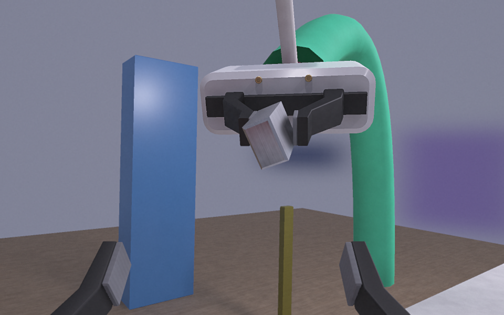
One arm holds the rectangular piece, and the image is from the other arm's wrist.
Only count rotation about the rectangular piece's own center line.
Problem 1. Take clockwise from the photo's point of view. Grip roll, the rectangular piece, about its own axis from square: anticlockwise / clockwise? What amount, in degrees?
Anticlockwise, 22°
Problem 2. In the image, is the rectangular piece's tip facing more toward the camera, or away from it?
Toward
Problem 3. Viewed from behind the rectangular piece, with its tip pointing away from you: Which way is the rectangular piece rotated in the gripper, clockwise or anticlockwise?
Clockwise
